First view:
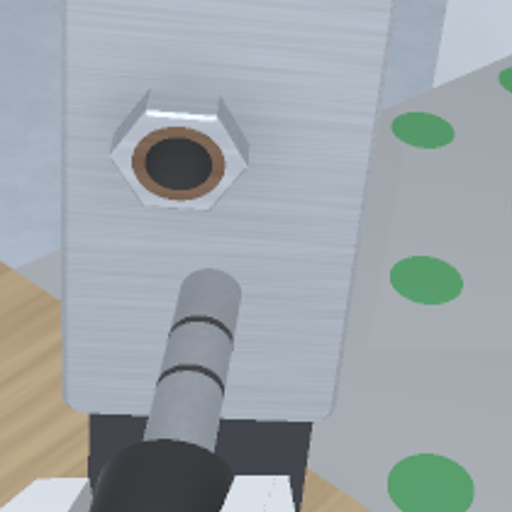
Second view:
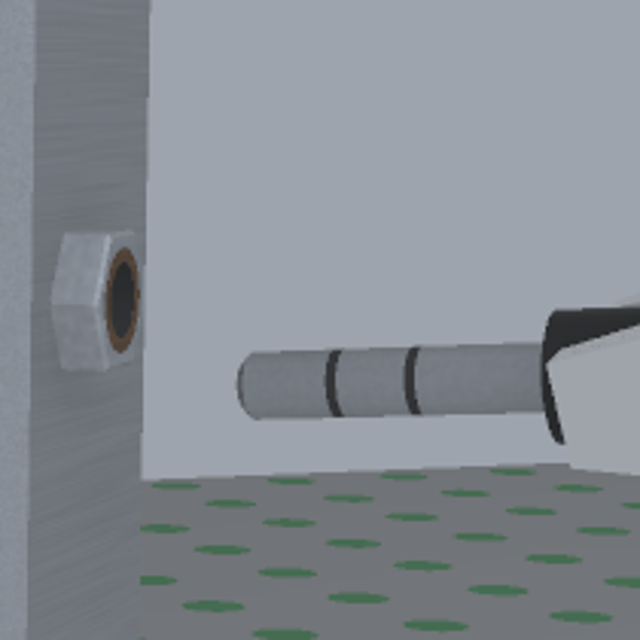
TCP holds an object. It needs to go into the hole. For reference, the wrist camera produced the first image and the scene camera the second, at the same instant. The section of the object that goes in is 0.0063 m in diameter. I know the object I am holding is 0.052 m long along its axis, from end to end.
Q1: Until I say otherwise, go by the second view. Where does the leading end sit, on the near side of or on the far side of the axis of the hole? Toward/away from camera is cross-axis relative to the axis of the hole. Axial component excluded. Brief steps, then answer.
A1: The second view: leading end at (245, 386), hole at (122, 300)
The first view: leading end at (212, 288), hole at (178, 164)
Let g be the gap along the axis, d the offset away from the second view's camera, and s the offset downward in the second view
s ≈ 7.5 mm
In the second view it looks 11.8 mm out along the axis: 0.95 g + 0.32 d = 11.8
In the first view it looks 5.1 mm across the axis (right is positive): 1.0 d - 0.04 s = 5.1
Solving: g = 10.6 mm, d = 5.4 mm
=> far side
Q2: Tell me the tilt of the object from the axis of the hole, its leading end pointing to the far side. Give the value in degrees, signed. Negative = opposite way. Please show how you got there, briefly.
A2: Leading end at (245, 386)
20 mm back along its center line: (451, 380)
If it were straight, that would be at (455, 397)
The difference has a component of 3.7 px to the near side
At about 2.42 px/mm, that's 3.7 / 2.42 = 1.5 mm
Its tail end leans asin(1.5 / 20) = 4° that way, so its leading end points to the far side
=> +4
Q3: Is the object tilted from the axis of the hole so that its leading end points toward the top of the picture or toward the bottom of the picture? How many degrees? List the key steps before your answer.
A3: Leading end at (245, 386)
20 mm back along its center line: (451, 380)
If it were straight, that would be at (455, 397)
The difference has a component of 17.0 px toward the top of the picture
At about 10.98 px/mm, that's 17.0 / 10.98 = 1.5 mm
Its tail end leans asin(1.5 / 20) = 4° that way, so its leading end points toward the bottom of the picture
=> down, 4°
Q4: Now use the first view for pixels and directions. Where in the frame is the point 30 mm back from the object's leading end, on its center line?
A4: (168, 492)
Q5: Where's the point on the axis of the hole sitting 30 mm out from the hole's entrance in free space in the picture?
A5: (152, 359)
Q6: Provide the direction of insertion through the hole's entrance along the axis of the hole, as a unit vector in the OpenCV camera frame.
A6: [-0.12, -0.58, 0.81]
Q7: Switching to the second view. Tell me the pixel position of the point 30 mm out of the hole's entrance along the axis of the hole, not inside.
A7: (439, 313)
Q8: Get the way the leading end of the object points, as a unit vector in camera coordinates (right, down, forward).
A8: [-0.90, 0.02, 0.43]
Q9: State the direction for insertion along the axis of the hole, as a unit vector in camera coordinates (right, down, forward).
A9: [-0.93, -0.05, 0.35]
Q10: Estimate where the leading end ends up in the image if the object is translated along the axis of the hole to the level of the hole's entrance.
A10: (136, 380)
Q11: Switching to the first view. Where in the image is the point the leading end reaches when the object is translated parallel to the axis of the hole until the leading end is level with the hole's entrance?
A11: (217, 224)
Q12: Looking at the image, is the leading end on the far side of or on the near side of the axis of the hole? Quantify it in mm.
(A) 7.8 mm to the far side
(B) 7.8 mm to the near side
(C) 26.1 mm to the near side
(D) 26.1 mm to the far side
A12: A
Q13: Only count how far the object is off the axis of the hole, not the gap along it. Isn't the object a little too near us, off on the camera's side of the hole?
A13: No
